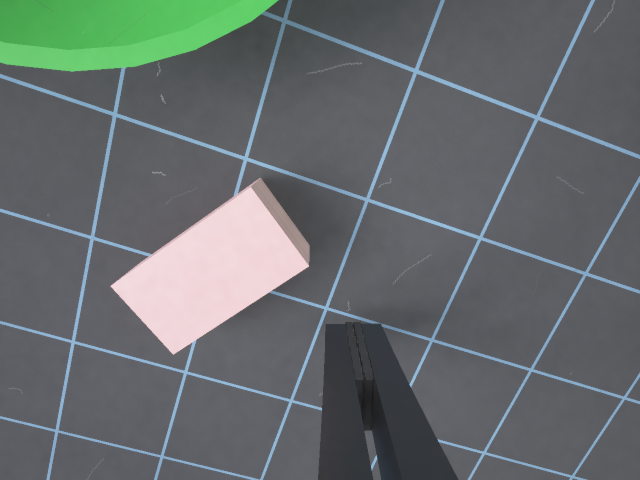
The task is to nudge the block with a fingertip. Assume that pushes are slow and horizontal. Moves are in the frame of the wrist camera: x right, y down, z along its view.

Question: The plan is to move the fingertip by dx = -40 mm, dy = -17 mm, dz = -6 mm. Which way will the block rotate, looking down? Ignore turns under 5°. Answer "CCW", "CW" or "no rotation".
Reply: CW

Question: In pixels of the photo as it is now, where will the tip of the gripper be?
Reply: [218, 290]
